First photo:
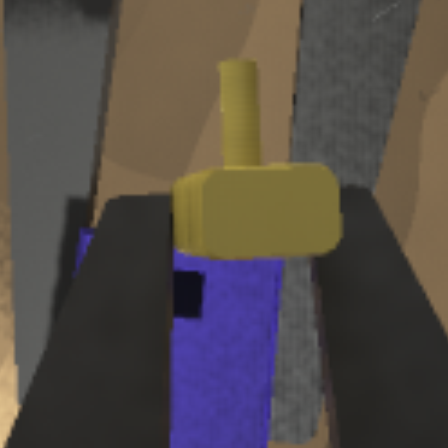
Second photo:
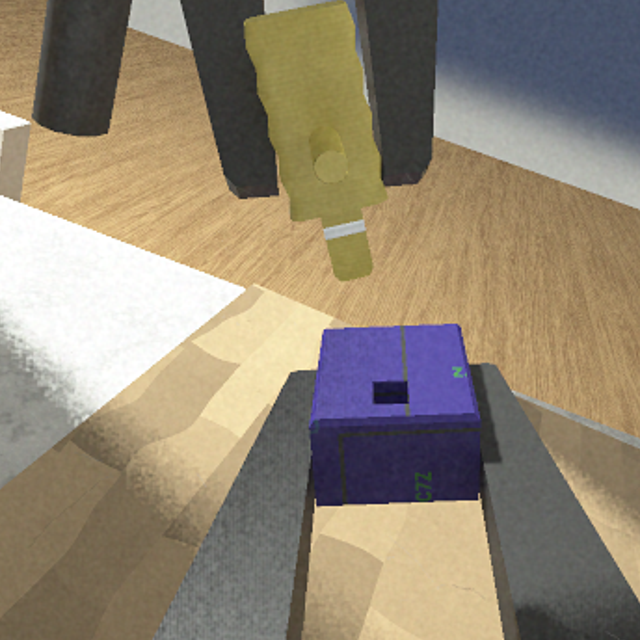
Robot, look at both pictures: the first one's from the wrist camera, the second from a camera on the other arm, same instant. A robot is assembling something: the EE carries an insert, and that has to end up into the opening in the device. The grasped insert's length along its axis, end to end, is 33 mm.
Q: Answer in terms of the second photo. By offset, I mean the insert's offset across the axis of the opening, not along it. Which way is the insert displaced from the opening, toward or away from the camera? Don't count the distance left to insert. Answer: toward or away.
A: toward
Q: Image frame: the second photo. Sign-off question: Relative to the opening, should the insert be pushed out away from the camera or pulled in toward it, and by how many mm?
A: Out away from the camera, 9 mm
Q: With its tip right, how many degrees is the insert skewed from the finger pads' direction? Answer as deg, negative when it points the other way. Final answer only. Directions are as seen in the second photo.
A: 8.5
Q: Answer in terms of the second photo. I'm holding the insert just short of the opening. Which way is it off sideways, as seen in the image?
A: Left.
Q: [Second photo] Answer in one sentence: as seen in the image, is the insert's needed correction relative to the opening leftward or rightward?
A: Its needed correction is rightward.
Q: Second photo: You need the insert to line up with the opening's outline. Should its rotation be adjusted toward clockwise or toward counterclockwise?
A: It should be adjusted toward clockwise.
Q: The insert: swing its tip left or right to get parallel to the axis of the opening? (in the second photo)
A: left
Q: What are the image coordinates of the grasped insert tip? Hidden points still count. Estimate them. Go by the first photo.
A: [217, 213]
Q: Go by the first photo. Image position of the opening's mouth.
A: [180, 293]
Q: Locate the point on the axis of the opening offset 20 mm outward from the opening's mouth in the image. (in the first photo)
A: [171, 301]
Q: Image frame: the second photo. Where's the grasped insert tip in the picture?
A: [354, 272]
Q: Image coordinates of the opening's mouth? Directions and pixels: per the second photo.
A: [390, 392]
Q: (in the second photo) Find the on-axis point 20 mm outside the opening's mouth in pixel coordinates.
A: [386, 277]
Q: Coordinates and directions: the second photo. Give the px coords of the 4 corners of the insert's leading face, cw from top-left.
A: [339, 269], [365, 263], [369, 275], [341, 282]
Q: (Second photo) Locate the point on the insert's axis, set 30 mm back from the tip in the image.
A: [300, 35]
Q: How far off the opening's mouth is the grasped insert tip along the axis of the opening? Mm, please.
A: 26 mm
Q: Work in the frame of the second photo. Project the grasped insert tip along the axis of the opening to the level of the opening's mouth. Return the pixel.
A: [363, 435]
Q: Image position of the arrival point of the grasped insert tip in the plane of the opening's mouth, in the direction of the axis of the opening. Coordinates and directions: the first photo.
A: [221, 217]
